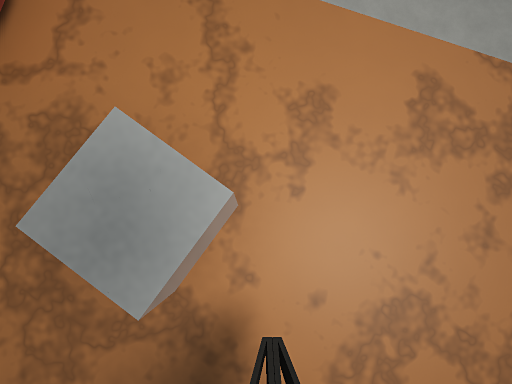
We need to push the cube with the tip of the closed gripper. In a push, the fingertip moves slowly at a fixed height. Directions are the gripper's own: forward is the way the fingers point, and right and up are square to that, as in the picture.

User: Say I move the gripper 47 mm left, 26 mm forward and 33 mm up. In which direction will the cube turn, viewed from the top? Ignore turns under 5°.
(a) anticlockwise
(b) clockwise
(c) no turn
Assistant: c

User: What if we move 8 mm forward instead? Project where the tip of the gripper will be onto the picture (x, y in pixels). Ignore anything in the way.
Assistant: [270, 325]

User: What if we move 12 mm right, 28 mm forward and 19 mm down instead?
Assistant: [290, 315]
